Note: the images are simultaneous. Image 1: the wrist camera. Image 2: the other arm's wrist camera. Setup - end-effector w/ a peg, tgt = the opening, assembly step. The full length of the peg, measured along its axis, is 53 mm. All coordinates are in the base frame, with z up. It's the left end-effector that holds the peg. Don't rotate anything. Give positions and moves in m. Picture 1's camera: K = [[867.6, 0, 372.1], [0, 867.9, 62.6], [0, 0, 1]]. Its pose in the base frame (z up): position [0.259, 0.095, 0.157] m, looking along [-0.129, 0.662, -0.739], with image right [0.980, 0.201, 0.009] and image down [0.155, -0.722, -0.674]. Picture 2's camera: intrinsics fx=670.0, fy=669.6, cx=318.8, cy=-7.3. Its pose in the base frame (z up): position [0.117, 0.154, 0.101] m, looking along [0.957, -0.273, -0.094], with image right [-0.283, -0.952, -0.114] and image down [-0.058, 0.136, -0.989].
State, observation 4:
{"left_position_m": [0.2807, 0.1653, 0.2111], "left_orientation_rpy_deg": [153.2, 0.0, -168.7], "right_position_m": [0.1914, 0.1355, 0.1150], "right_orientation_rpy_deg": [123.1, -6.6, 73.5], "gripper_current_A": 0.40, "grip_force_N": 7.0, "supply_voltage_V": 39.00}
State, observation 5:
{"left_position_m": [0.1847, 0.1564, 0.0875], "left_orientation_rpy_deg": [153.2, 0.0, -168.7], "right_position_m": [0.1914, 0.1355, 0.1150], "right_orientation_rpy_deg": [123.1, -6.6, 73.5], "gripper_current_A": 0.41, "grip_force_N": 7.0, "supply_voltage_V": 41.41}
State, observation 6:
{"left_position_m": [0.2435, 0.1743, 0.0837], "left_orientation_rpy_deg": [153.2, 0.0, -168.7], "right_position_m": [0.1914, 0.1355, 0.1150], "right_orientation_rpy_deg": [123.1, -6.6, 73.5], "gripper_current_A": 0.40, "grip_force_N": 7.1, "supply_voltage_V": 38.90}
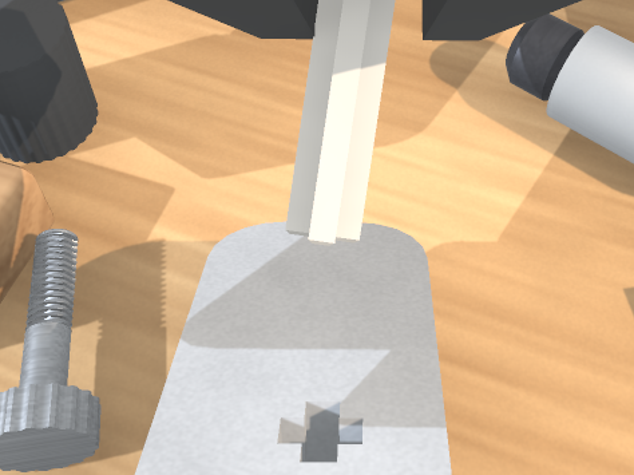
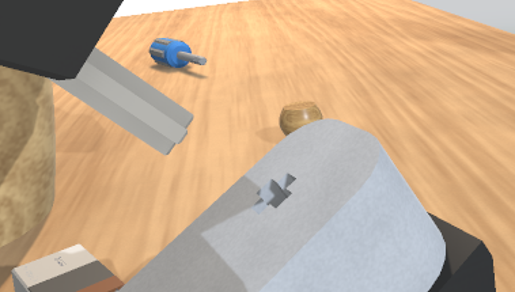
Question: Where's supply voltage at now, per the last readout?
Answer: 38.90 V

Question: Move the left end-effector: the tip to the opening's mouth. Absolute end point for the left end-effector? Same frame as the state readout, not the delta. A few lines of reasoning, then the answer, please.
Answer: Now at [0.2435, 0.1743, 0.0837]
Move by [0.0034, -0.0168, -0.0163]
x: 0.2435 + 0.0034 = 0.2469
y: 0.1743 - 0.0168 = 0.1575
z: 0.0837 - 0.0163 = 0.0674
So: [0.2469, 0.1575, 0.0674]

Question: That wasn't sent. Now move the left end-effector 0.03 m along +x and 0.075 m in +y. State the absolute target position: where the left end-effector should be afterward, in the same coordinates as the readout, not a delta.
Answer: [0.2735, 0.2493, 0.0837]
